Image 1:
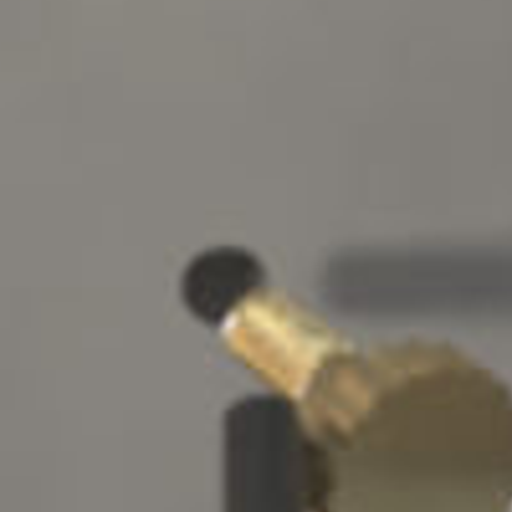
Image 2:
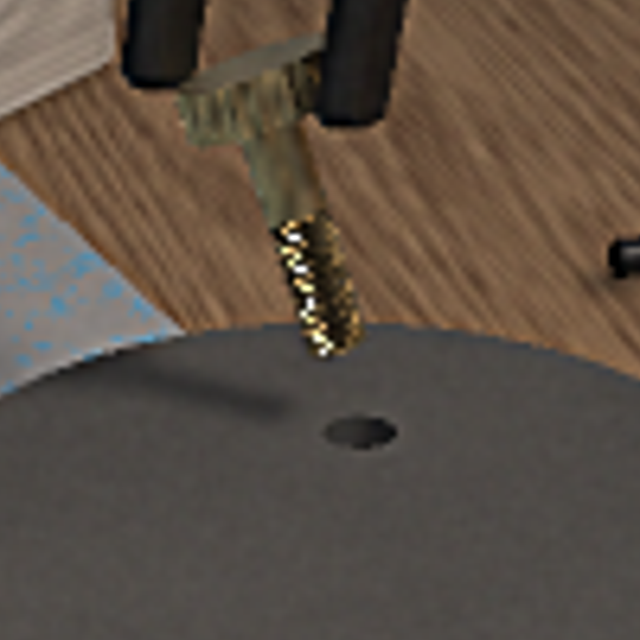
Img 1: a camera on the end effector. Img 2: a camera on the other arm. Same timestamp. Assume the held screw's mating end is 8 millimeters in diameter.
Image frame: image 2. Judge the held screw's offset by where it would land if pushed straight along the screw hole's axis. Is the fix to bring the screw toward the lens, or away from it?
Toward the lens, 1.2 mm.

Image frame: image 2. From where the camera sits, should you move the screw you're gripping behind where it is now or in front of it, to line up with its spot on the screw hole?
In front

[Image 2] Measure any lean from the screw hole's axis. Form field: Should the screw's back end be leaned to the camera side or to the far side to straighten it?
The back end should be leaned 9° to the camera side.

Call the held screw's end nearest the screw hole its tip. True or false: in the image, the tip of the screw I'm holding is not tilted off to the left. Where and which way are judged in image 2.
True

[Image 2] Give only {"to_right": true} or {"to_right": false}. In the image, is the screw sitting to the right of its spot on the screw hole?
{"to_right": false}
